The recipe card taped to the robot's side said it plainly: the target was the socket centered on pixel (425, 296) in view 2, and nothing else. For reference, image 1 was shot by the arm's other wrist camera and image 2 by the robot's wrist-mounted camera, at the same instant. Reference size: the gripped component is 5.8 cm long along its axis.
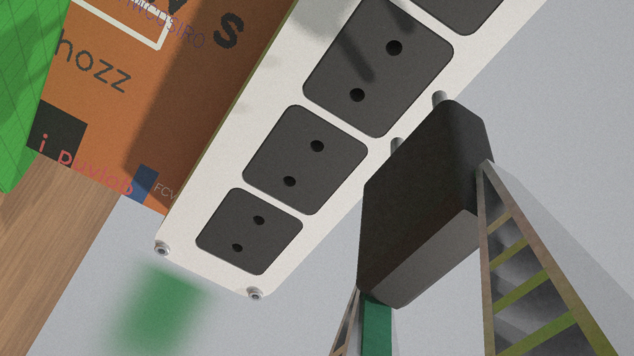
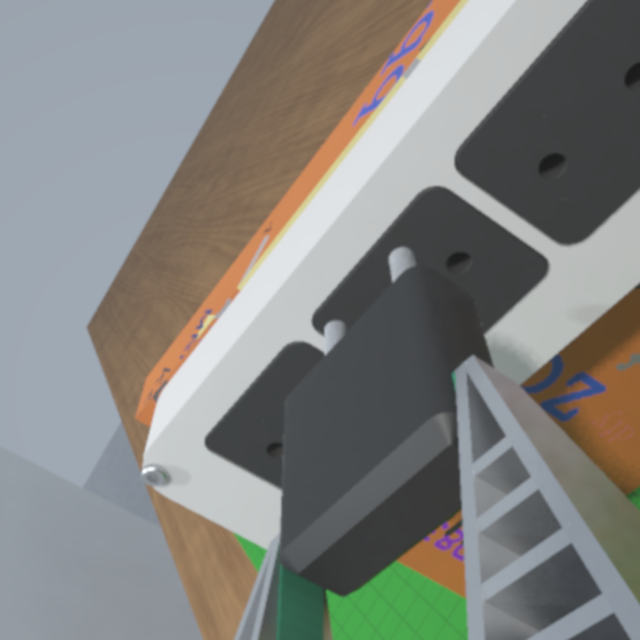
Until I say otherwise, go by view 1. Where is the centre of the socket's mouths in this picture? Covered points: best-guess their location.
(374, 72)
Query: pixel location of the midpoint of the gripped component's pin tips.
(417, 120)
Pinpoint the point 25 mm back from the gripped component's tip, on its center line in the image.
(421, 169)
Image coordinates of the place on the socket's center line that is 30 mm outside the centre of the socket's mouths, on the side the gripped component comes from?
(372, 123)
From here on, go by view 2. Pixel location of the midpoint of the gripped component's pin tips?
(367, 294)
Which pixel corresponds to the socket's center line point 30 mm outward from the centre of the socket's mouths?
(443, 385)
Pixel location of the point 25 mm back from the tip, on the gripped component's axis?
(376, 375)
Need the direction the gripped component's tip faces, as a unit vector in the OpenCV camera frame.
[0.10, -0.62, 0.78]
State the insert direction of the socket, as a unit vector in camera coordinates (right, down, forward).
[0.11, -0.61, 0.79]
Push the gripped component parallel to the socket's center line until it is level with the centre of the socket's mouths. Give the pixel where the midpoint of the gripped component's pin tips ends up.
(364, 258)
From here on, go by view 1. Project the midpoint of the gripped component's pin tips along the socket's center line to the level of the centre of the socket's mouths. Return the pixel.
(415, 97)
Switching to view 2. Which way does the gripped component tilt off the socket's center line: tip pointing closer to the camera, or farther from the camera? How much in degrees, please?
1° closer
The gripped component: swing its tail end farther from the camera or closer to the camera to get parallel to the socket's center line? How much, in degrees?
1° closer
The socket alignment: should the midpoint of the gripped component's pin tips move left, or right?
right
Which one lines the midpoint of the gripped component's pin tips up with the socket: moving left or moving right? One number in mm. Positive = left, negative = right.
-10.8
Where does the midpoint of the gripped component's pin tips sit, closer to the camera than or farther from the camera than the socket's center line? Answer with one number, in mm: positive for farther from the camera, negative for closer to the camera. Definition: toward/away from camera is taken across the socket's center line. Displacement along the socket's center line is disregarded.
-11.1
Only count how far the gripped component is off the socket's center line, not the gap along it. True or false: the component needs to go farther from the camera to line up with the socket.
True
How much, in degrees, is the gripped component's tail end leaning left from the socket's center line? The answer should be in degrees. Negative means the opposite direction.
0
